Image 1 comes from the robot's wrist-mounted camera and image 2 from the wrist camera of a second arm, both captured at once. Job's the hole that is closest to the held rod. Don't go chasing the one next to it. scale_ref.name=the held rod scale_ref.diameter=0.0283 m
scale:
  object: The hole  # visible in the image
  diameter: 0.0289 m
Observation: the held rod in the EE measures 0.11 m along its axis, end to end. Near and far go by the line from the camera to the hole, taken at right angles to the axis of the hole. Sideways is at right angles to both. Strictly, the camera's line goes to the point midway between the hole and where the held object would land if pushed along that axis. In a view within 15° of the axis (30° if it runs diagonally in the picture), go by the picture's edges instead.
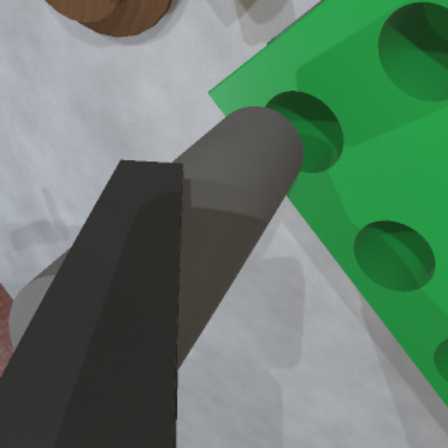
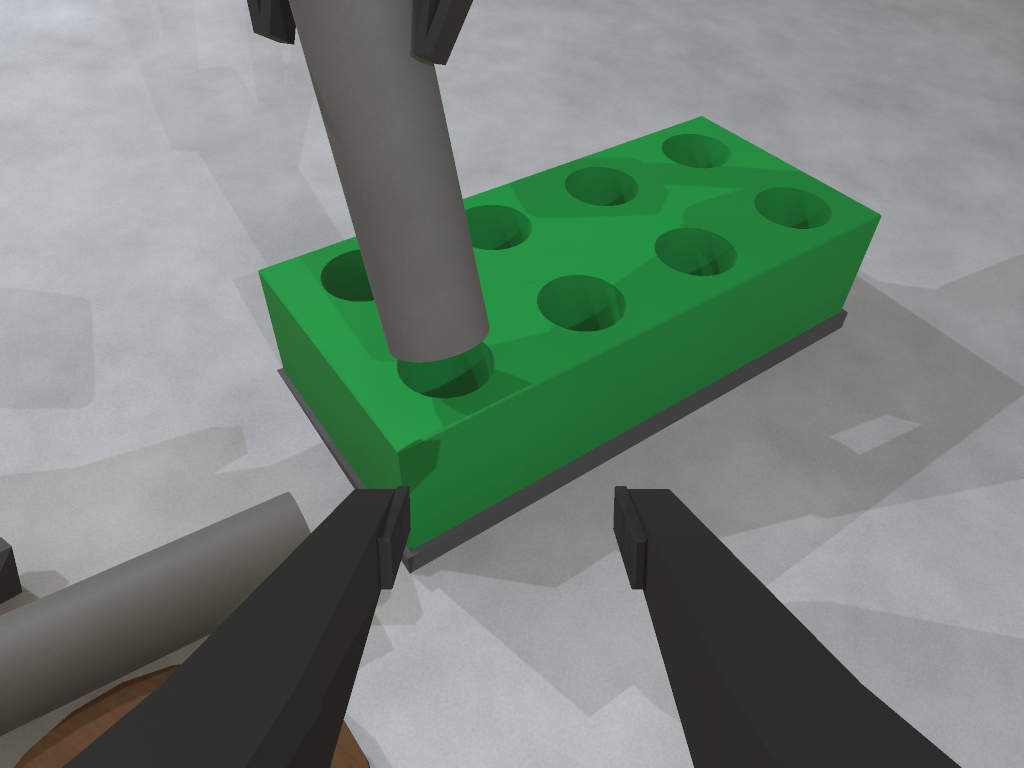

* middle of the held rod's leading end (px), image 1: [257, 151]
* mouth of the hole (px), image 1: [301, 133]
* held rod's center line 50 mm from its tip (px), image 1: [203, 214]
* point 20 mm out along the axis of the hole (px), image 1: [271, 163]
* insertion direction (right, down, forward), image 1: [0.51, -0.44, 0.73]
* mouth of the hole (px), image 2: [445, 363]
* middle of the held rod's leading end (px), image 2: [439, 337]
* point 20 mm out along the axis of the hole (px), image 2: [443, 310]
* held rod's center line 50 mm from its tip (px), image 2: [393, 154]
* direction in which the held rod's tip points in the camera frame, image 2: [0.17, 0.86, 0.48]
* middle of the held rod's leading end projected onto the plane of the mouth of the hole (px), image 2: [441, 379]
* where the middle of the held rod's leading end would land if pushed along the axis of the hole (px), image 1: [282, 128]
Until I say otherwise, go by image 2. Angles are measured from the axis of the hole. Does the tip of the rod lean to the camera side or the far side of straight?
It leans to the camera side, by 17.0°.
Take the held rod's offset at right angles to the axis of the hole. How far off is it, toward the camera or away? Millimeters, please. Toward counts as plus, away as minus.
+7 mm
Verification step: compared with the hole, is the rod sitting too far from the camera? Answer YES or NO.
NO
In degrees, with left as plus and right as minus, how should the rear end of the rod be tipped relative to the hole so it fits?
-9.8°
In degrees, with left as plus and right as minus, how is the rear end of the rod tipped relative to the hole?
+9.8°
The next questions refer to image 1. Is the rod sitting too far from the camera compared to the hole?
Yes
